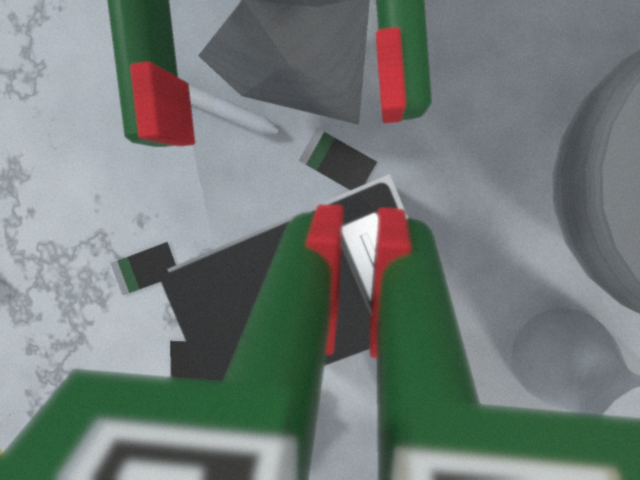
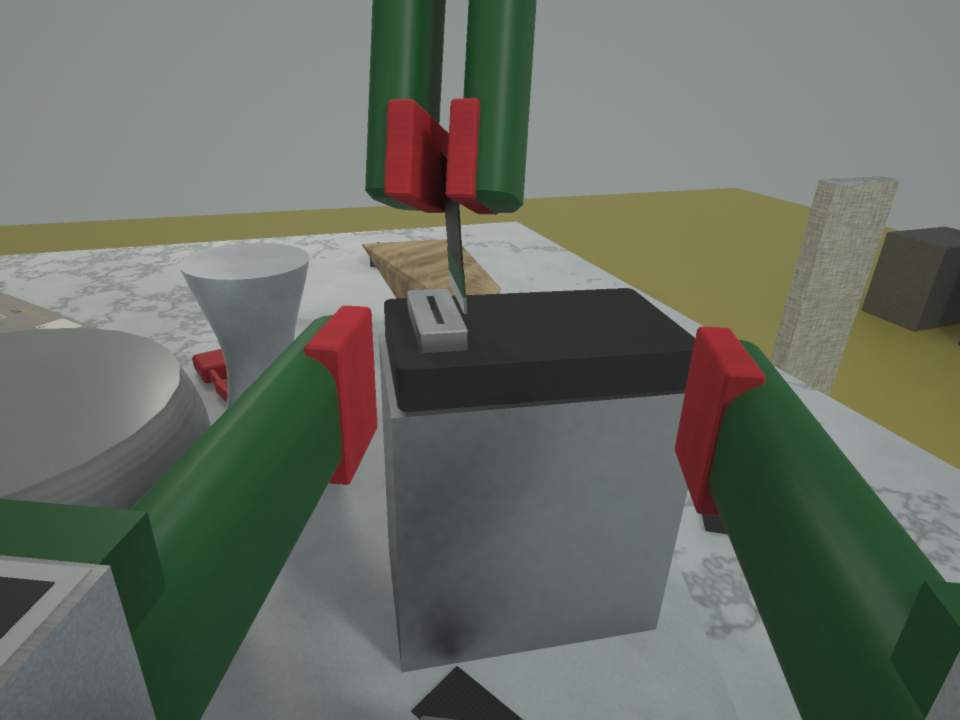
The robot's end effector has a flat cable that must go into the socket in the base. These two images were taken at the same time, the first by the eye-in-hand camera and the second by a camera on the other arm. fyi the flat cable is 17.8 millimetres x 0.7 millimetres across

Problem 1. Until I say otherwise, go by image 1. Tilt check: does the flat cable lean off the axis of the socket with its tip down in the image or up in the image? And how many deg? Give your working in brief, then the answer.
Tip at (356, 269)
30 mm back along its center line: (355, 275)
If it were straight, that would be at (346, 288)
The difference has a component of 13.2 px up in the image
At about 4.77 px/mm, that's 13.2 / 4.77 = 2.8 mm
Its tail end leans asin(2.8 / 30) = 5° that way, so its tip points down in the image
Answer: Down, 5 deg
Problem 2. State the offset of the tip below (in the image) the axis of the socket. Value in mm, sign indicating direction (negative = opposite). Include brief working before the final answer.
Tip at (356, 269), socket at (377, 266)
Gap along the axis ≈ 3.1 mm
Pushed straight in, it lands at (356, 267)
Its miss has a component of 1.5 px down in the image
Scale that way ≈ 3.63 px/mm
Offset = 1.5 / 3.63 = 0.4 mm
Answer: 0.4
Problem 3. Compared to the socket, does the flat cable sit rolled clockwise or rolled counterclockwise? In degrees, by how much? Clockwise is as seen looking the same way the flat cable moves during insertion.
Counterclockwise, 1 deg
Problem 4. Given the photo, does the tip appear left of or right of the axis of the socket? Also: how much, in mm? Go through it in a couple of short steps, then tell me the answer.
Tip at (356, 269), socket at (377, 266)
Gap along the axis ≈ 3.1 mm
Pushed straight in, it lands at (356, 267)
Its miss has a component of 20.3 px left
Scale that way ≈ 3.67 px/mm
Offset = 20.3 / 3.67 = 5.5 mm
Answer: Left, 5.5 mm
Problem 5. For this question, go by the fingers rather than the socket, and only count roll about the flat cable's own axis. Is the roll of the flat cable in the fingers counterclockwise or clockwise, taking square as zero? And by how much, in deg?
Counterclockwise, 27 deg
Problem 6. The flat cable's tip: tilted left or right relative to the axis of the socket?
Left
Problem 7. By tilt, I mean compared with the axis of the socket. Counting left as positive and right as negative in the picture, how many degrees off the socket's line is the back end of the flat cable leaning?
-4°
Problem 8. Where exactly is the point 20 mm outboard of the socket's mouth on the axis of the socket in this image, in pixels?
(374, 277)
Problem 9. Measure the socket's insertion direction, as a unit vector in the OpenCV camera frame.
[0.14, -0.07, 0.99]
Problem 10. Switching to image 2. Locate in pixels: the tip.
(458, 298)
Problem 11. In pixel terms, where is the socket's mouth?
(435, 308)
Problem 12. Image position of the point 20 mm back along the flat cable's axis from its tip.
(452, 216)
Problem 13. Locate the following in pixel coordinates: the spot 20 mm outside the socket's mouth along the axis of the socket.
(435, 227)
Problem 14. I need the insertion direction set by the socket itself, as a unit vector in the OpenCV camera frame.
[-0.03, 0.90, 0.44]
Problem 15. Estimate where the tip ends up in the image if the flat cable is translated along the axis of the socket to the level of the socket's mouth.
(458, 310)
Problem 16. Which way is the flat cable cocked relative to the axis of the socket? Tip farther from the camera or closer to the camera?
Farther
